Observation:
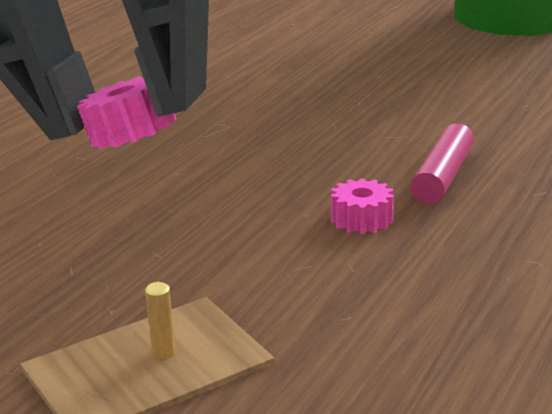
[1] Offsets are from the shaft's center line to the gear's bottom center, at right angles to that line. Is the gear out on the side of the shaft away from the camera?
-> No
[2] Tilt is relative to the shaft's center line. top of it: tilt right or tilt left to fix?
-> right
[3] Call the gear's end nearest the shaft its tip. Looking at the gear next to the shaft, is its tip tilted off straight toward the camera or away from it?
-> Its tip is tilted off toward the camera.
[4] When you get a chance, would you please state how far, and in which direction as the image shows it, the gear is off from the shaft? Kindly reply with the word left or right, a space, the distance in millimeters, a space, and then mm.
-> left 1.7 mm
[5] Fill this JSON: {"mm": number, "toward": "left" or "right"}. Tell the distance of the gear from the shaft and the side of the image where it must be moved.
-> {"mm": 1.7, "toward": "right"}
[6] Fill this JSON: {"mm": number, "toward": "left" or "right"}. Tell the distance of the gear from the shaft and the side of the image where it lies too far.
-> {"mm": 1.7, "toward": "left"}
